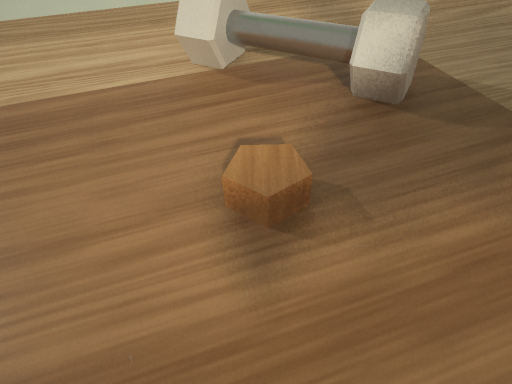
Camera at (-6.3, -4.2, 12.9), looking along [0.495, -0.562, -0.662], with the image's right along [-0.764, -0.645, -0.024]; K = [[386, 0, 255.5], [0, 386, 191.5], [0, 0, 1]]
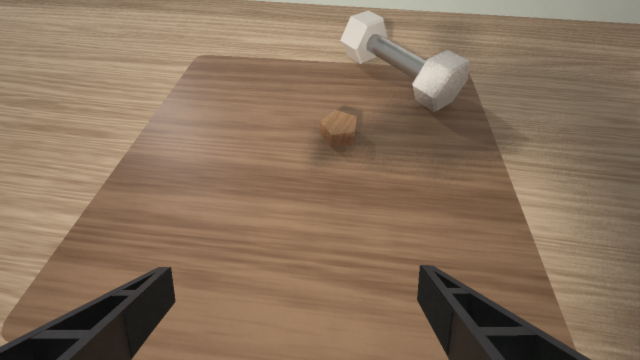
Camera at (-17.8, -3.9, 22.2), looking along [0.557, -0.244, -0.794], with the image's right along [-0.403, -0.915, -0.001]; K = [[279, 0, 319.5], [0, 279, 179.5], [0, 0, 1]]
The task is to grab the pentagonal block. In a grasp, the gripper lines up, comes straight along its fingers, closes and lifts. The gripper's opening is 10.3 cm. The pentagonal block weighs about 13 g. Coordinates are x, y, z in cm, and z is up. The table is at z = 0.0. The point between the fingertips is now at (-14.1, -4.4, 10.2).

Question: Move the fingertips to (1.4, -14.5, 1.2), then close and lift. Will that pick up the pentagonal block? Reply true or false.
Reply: true
